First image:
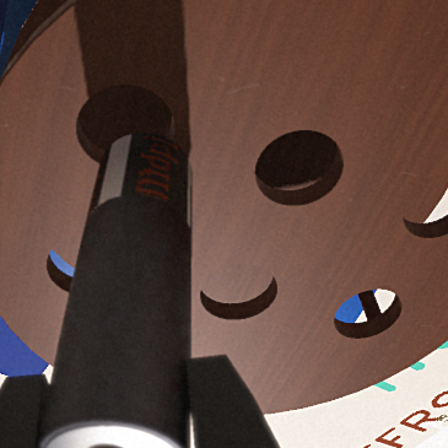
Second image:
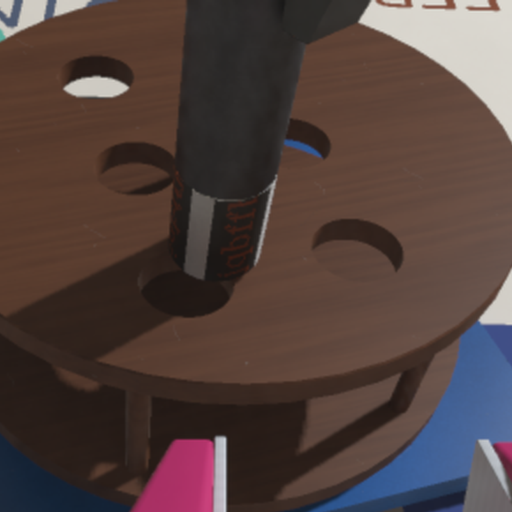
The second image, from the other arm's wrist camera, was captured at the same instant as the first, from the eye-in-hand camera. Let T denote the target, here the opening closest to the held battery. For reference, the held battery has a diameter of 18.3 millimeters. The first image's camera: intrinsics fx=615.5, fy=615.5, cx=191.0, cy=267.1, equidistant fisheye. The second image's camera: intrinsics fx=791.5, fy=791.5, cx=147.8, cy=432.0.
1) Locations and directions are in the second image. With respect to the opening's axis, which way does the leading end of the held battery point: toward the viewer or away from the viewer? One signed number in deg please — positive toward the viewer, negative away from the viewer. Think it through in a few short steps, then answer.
Leading end at (214, 247)
30 mm back along its center line: (232, 121)
If it were straight, that would be at (230, 111)
The difference has a component of 9.4 px toward the viewer
At about 3.54 px/mm, that's 9.4 / 3.54 = 2.7 mm
Its rear end leans asin(2.7 / 30) = 5° that way, so its leading end points away from the viewer
So: -5

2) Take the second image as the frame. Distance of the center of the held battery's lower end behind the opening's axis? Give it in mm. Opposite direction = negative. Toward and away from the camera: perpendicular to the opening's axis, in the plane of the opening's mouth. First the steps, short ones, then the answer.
The second image: leading end at (214, 247), opening at (186, 282)
The first image: leading end at (145, 173), opening at (125, 129)
Let g be the gap along the axis, d the offset away from the second image's camera, and s the offset to the right in the second image
s ≈ 4.7 mm
In the second image it looks 7.3 mm out along the axis: 0.71 g + 0.7 d - 0.01 s = 7.3
In the first image it looks 4.2 mm across the axis (right is positive): 0.82 d - 0.57 s = 4.2
Solving: g = 2.1 mm, d = 8.4 mm
So: 8.4

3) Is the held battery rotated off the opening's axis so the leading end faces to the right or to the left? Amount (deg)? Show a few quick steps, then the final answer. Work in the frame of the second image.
Leading end at (214, 247)
30 mm back along its center line: (232, 121)
If it were straight, that would be at (230, 111)
The difference has a component of 3.3 px to the right
At about 5.99 px/mm, that's 3.3 / 5.99 = 0.6 mm
Its rear end leans asin(0.6 / 30) = 1° that way, so its leading end points to the left
So: Left, 1°

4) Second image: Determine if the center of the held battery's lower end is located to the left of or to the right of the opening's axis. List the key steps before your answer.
Leading end at (214, 247), opening at (186, 282)
Gap along the axis ≈ 2.0 mm
Pushed straight in, it lands at (213, 254)
Its miss has a component of 23.8 px to the right
Scale that way ≈ 5.04 px/mm
Offset = 23.8 / 5.04 = 4.7 mm
So: Right

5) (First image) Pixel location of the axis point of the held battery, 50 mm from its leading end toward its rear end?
(122, 370)

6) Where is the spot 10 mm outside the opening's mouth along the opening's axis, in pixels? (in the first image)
(124, 156)

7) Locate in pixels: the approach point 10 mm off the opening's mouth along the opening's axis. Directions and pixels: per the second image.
(189, 243)

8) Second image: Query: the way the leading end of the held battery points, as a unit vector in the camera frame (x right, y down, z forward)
[-0.03, 0.49, 0.87]

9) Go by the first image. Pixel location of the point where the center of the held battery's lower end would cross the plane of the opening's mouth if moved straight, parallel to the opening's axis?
(145, 167)

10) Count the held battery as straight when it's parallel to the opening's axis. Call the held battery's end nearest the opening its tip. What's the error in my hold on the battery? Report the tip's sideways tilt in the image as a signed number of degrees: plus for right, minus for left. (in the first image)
5°

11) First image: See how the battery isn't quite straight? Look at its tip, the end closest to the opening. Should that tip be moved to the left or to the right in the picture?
Left
